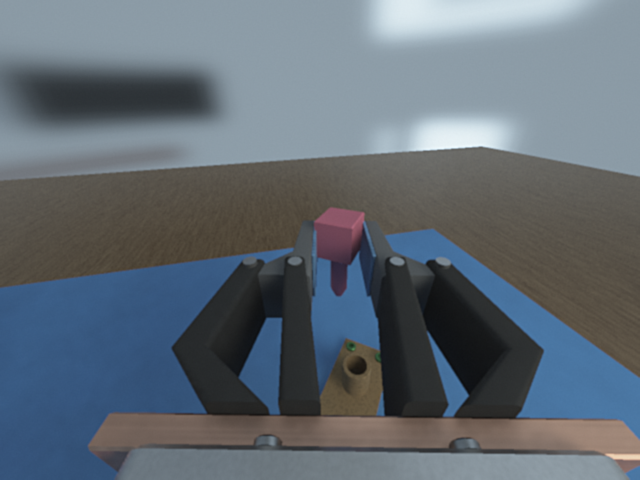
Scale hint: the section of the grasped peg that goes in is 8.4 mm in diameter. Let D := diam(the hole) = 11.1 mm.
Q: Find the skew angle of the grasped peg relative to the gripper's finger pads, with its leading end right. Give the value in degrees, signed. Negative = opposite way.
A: 1
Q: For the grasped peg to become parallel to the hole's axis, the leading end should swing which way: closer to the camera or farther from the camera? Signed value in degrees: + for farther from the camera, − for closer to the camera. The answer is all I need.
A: 0
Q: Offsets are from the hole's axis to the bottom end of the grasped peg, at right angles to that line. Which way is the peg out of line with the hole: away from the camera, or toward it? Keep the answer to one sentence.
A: It is out of line away from the camera.
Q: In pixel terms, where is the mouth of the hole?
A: (356, 364)
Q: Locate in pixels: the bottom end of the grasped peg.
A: (338, 294)
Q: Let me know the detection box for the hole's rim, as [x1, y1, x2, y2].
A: [346, 355, 367, 375]
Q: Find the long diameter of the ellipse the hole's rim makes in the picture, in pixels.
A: 22 px
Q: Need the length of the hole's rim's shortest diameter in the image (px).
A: 19 px
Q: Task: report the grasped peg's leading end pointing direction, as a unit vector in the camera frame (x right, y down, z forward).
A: [0.03, 0.87, 0.50]
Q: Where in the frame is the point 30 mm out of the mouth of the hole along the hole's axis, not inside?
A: (359, 326)
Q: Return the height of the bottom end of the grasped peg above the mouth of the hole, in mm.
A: 33.0 mm
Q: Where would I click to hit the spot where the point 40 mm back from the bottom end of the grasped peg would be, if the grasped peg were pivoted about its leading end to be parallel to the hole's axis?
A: (339, 226)
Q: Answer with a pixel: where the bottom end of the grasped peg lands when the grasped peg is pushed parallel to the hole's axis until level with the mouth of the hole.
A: (337, 335)
